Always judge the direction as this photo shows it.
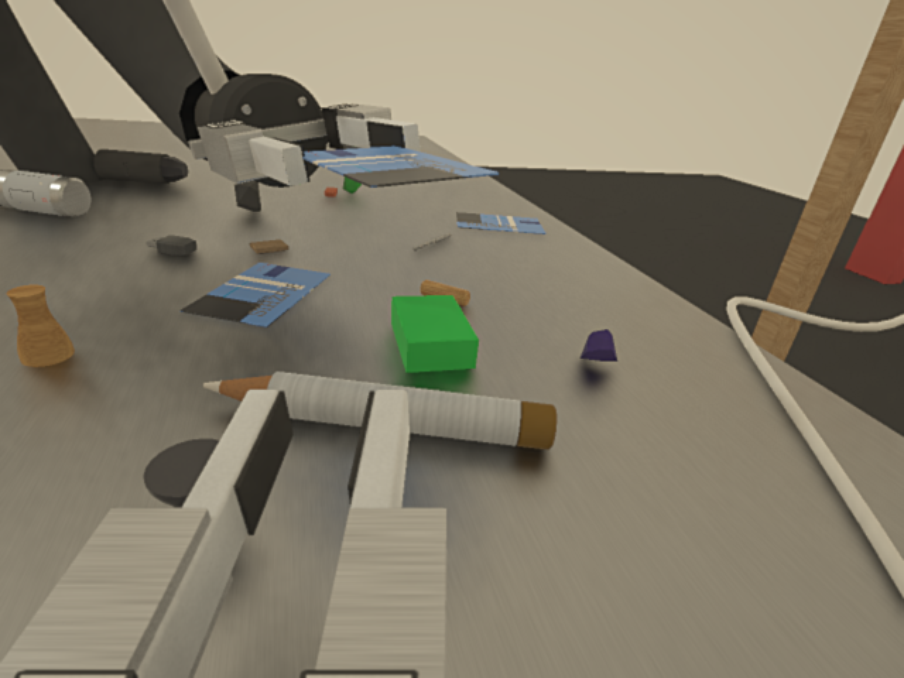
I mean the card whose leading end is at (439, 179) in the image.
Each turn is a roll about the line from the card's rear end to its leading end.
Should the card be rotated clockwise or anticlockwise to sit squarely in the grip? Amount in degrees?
6 degrees anticlockwise
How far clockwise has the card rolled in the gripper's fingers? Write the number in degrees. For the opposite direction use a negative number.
+6
